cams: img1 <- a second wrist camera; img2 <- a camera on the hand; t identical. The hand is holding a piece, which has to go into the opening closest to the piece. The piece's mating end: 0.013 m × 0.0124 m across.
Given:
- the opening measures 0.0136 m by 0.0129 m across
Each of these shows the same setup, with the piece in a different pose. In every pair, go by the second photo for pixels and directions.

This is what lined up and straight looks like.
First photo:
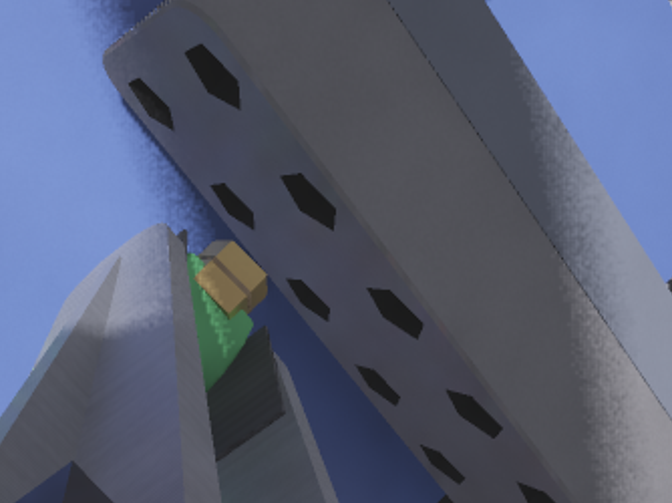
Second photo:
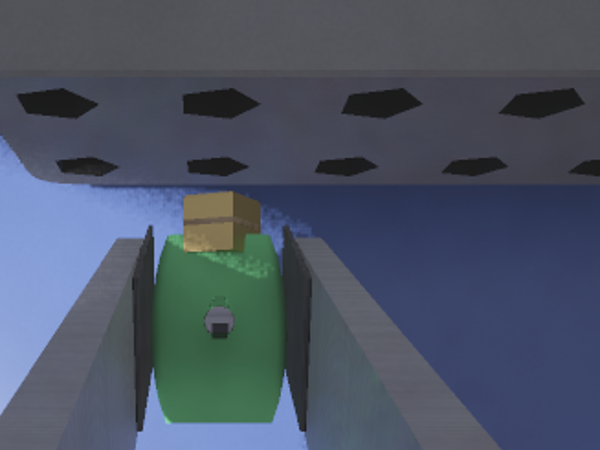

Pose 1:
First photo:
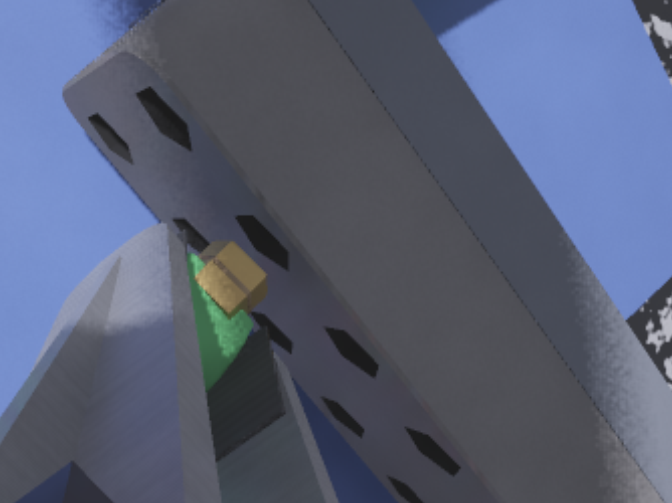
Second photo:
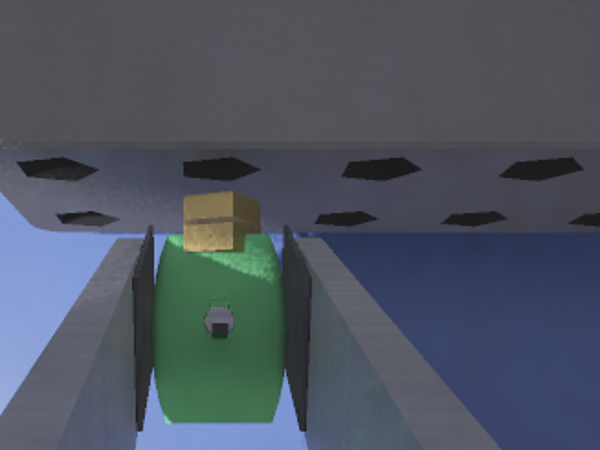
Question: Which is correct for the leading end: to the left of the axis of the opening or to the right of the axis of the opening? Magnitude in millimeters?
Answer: 0.0 mm
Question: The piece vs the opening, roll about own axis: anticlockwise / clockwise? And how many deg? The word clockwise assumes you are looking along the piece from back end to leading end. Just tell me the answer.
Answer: 0°
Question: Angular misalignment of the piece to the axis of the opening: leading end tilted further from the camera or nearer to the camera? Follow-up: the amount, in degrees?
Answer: 0°
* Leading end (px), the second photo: (218, 201)

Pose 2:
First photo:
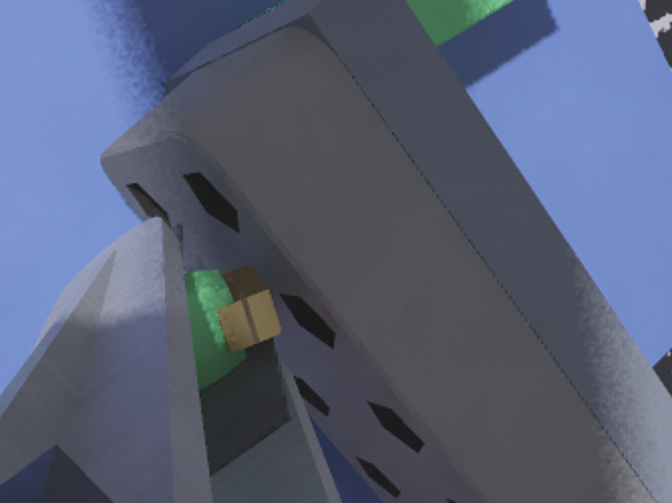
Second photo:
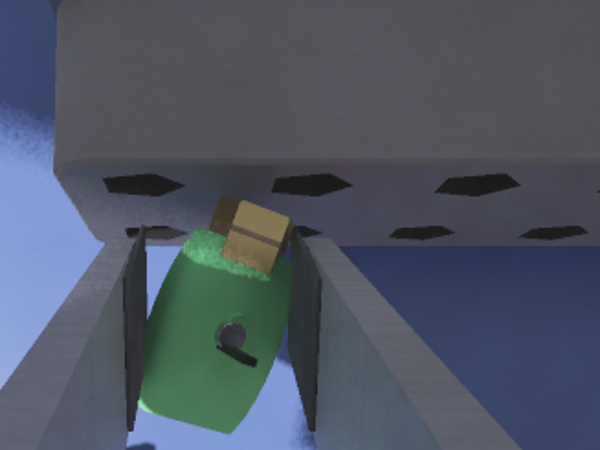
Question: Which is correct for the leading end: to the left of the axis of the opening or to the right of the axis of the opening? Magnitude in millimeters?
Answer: Left, 7.8 mm
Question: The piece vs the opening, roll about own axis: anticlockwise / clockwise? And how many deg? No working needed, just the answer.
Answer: Clockwise, 25°
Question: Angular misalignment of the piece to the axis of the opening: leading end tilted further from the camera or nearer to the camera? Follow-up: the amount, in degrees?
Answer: Nearer, 8°
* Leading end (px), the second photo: (260, 209)

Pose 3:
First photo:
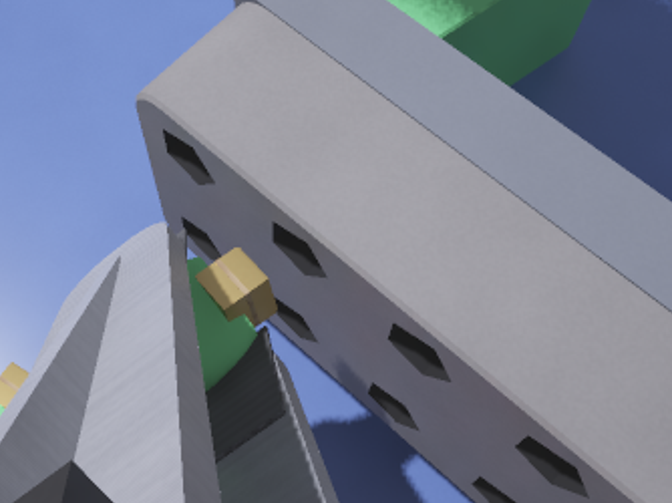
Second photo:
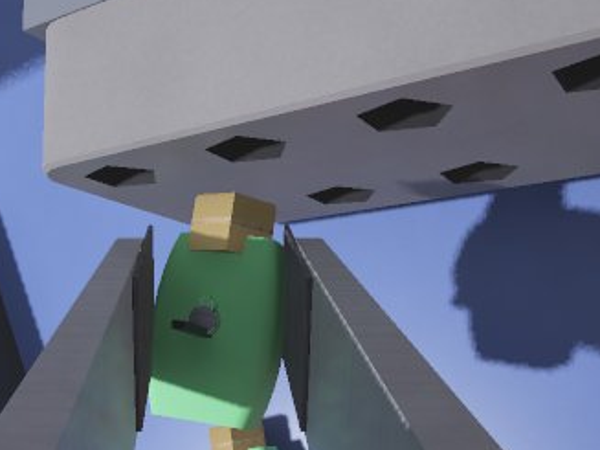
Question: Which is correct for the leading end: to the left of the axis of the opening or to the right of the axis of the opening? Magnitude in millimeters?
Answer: Left, 1.8 mm
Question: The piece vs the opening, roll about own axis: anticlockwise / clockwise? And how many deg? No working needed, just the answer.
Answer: Clockwise, 12°
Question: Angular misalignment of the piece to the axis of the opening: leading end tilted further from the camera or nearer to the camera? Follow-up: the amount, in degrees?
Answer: Nearer, 1°
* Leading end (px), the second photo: (237, 202)

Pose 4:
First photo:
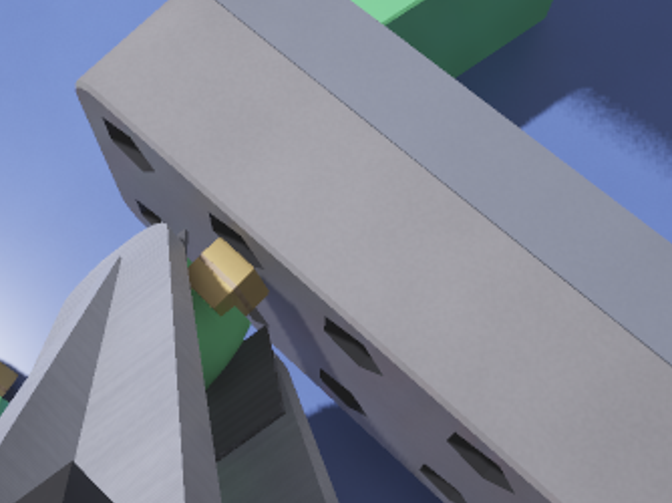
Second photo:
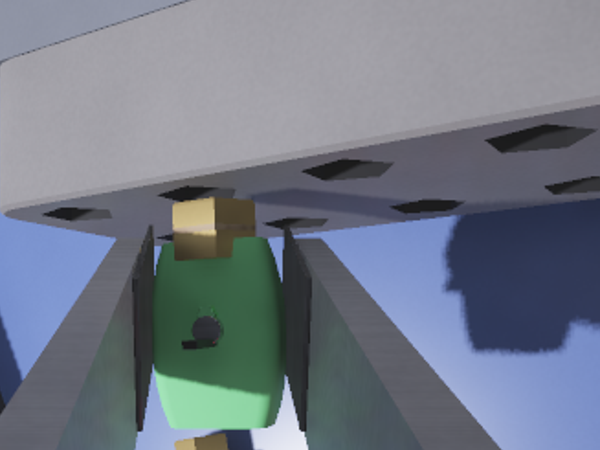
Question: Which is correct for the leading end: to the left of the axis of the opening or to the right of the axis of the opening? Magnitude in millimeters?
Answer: Right, 2.2 mm
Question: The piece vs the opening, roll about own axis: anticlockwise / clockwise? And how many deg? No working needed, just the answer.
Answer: Clockwise, 16°
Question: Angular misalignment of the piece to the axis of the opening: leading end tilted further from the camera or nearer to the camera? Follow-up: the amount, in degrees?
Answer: Nearer, 4°
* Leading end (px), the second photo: (213, 203)
